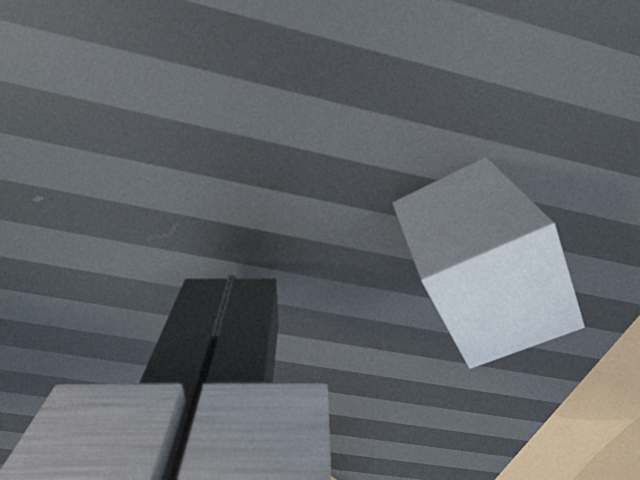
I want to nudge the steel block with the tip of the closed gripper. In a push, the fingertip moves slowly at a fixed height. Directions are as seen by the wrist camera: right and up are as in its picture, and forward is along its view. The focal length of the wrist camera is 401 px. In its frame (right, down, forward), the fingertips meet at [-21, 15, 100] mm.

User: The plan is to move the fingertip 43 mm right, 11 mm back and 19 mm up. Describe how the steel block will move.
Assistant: It slides, and turns clockwise by about 35° (seen from above).

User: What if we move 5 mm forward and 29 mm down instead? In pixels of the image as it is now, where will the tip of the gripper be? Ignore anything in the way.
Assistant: [238, 407]
